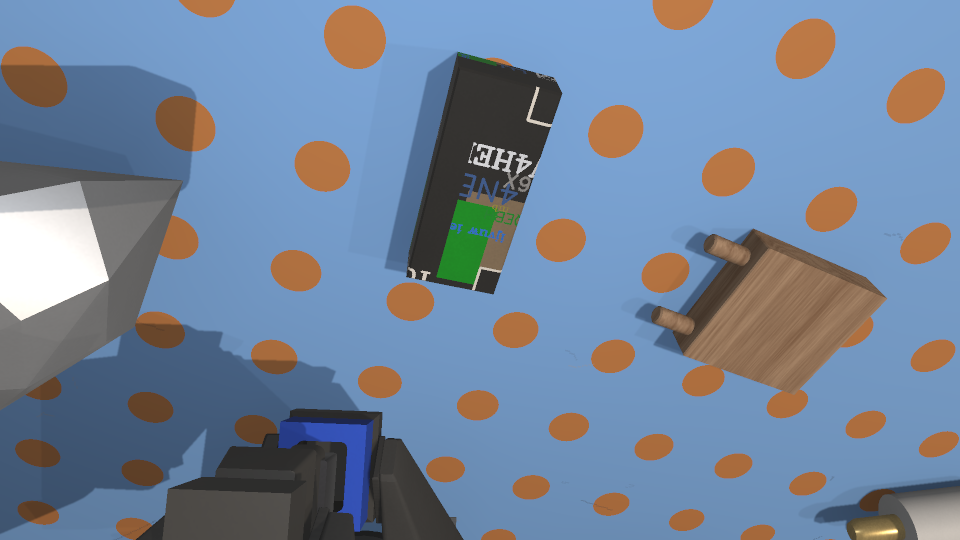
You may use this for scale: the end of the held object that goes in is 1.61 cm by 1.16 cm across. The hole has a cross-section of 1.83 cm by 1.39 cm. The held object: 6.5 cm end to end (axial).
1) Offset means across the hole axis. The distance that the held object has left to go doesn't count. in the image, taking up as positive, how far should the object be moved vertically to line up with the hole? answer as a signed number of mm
+1 mm

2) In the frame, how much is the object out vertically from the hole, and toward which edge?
1 mm, toward the bottom edge

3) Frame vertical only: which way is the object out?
Toward the bottom
